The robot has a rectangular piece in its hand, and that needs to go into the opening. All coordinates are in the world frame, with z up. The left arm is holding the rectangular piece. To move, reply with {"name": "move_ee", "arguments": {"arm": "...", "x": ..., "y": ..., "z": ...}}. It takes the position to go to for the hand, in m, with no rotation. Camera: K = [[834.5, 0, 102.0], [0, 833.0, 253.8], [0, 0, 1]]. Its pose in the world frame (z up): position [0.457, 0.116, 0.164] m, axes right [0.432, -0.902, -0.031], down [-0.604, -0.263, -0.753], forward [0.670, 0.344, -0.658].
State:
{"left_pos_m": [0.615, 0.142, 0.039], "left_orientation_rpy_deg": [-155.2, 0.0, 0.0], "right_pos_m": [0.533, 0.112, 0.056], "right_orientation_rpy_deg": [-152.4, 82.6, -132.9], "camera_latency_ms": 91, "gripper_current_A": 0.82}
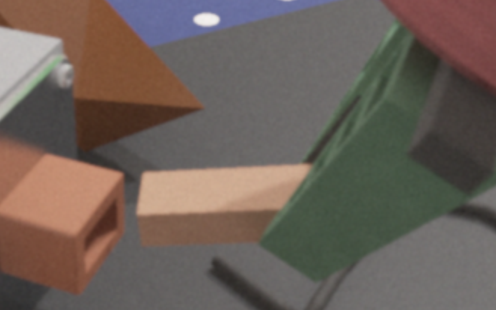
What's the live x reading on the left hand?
0.615
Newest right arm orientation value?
[-152.4, 82.6, -132.9]
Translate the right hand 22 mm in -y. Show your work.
Now at [0.533, 0.112, 0.056]
Move by [0.000, -0.022, 0.000]
x: 0.533 + 0.000 = 0.533
y: 0.112 - 0.022 = 0.090
z: 0.056 + 0.000 = 0.056
=> {"name": "move_ee", "arguments": {"arm": "right", "x": 0.533, "y": 0.090, "z": 0.056}}
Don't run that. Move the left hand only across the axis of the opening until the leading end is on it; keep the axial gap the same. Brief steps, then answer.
Now at [0.615, 0.142, 0.039]
Move by [-0.006, 0.000, -0.006]
x: 0.615 - 0.006 = 0.609
y: 0.142 + 0.000 = 0.142
z: 0.039 - 0.006 = 0.033
=> {"name": "move_ee", "arguments": {"arm": "left", "x": 0.609, "y": 0.142, "z": 0.033}}
